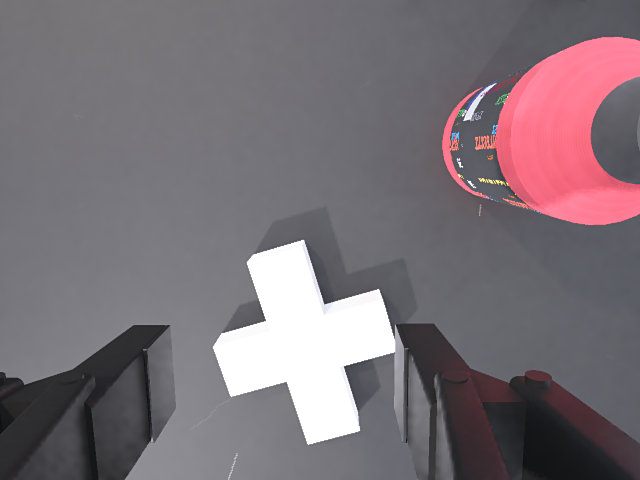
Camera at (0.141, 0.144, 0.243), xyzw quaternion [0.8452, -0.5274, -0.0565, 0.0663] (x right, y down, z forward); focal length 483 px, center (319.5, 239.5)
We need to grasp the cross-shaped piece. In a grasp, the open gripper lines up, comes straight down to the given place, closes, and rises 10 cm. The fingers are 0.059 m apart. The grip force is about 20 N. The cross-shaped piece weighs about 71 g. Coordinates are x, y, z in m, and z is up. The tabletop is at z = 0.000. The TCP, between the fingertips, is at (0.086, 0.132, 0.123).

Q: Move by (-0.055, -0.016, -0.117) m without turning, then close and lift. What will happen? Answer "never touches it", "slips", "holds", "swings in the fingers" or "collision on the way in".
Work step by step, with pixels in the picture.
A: Open fingertips: (232, 372) and (344, 371)
Their height above the table: 0.006 m
Way in: a finger hits the cross-shaped piece at (228, 387).
Answer: collision on the way in
